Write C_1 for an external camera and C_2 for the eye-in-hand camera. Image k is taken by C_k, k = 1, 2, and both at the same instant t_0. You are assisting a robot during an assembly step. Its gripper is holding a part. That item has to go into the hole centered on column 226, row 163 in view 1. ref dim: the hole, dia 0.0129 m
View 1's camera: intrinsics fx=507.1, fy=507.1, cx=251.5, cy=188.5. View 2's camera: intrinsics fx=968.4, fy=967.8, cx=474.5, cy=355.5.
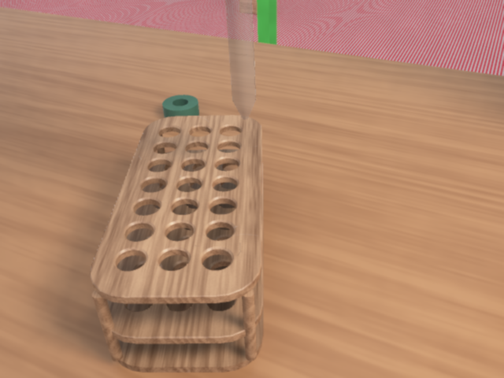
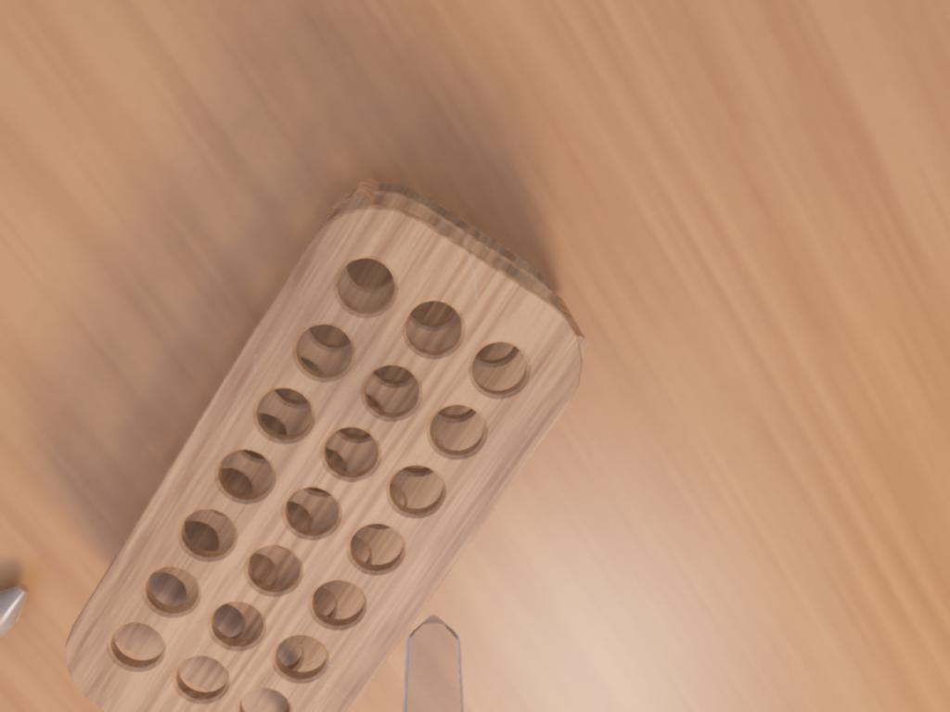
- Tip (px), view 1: (245, 118)
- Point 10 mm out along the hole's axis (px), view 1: (225, 147)
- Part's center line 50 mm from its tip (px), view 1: (239, 12)
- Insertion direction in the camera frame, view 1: [0.03, 0.81, 0.59]
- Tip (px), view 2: (433, 620)
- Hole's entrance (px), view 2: (416, 491)
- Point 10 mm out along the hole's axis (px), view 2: (415, 509)
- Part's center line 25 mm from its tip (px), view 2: (433, 691)
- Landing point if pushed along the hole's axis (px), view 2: (432, 547)
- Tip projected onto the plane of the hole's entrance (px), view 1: (247, 174)

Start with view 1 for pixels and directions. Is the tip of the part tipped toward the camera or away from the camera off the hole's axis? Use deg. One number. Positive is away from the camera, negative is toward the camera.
-1

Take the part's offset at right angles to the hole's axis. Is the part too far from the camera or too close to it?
Too close to the camera, by 11 mm.

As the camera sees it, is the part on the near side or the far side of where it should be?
the near side

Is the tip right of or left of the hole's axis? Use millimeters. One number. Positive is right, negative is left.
+11

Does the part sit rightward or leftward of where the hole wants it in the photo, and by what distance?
Rightward, 11 mm

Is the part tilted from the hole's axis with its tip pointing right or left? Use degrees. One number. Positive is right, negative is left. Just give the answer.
+1

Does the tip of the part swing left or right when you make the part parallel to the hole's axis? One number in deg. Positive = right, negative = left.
-1
